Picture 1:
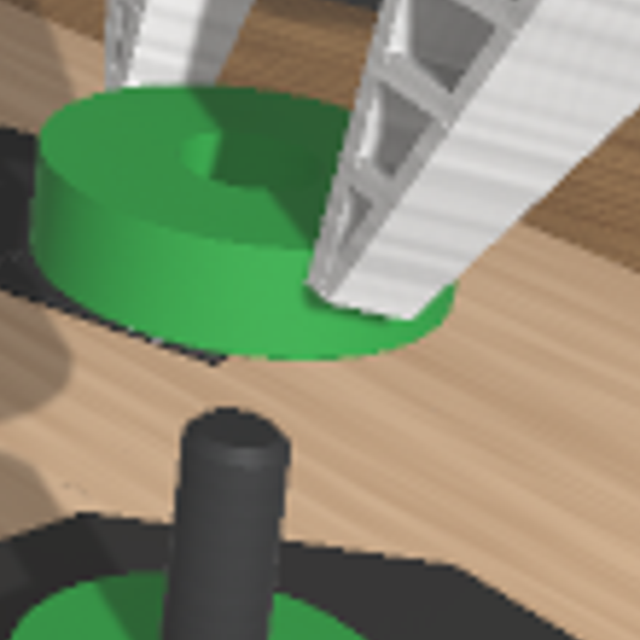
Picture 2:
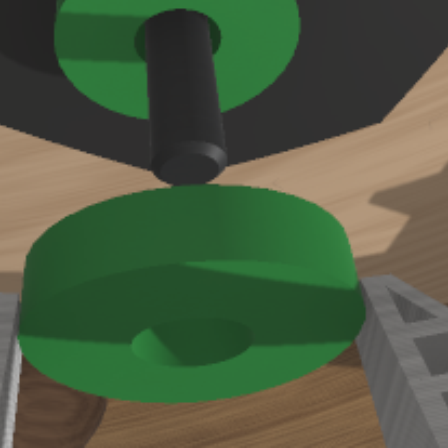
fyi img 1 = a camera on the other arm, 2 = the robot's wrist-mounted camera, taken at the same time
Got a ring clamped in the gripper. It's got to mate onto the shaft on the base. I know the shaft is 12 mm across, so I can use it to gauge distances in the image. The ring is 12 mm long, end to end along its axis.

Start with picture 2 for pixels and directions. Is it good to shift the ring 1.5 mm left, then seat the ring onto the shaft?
Not yet. That move goes the wrong way. Move the ring 1.5 mm right. Then slide it straight on.
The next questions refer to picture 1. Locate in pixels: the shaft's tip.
(238, 427)
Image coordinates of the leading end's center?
(239, 264)
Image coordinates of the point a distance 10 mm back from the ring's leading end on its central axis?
(249, 178)
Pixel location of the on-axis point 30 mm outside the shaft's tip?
(267, 172)
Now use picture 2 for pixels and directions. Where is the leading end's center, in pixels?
(187, 273)
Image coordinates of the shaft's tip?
(189, 171)
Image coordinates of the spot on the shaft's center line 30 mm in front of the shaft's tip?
(204, 333)
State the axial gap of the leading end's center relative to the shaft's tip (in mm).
18.8 mm
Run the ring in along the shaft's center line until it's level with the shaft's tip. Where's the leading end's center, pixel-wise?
(180, 176)
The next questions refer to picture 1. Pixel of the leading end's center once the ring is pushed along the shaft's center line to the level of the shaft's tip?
(221, 422)
